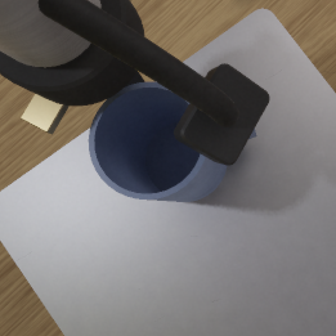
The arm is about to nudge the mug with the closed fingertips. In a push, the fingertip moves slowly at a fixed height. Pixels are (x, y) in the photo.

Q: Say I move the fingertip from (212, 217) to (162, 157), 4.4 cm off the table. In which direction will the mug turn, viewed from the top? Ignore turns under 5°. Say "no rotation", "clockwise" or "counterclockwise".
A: clockwise
